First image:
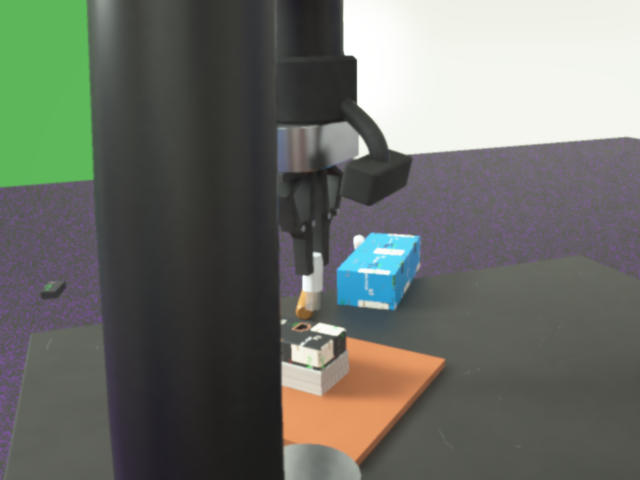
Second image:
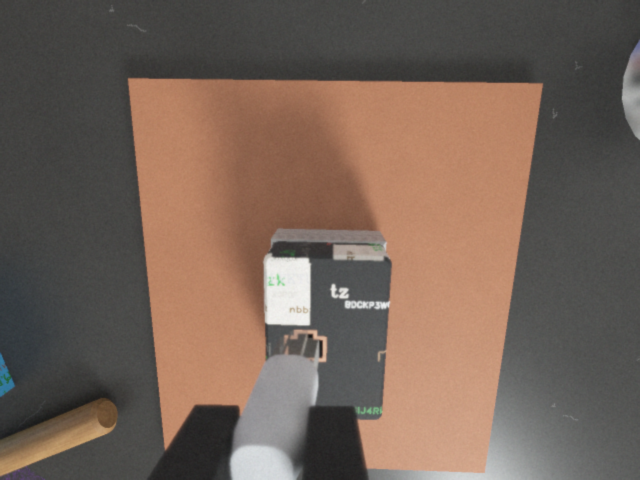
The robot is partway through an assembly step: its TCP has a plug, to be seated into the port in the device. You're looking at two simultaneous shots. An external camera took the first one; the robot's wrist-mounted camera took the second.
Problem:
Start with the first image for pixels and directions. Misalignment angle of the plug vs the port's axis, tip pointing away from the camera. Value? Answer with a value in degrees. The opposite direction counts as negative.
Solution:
-3
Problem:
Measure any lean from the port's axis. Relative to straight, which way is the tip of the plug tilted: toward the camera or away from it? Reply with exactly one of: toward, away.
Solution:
toward
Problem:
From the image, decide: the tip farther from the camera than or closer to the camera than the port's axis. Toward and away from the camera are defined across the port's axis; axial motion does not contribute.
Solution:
Closer
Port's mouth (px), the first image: (301, 327)
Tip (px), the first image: (312, 308)
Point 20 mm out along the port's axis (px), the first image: (300, 303)
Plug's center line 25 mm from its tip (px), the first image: (312, 277)
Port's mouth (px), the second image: (305, 348)
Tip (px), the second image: (299, 347)
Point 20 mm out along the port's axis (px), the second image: (300, 383)
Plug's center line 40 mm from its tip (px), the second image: (266, 456)
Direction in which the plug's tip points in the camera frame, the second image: [0.10, -0.24, 0.97]
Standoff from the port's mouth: 17.8 mm
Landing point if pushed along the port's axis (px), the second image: (304, 320)
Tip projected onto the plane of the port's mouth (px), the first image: (313, 329)
